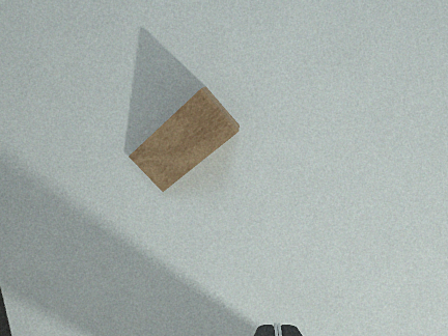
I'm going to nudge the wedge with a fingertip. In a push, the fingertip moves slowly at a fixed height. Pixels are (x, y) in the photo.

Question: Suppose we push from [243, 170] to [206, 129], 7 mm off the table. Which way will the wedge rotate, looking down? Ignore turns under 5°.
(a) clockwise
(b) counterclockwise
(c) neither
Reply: b
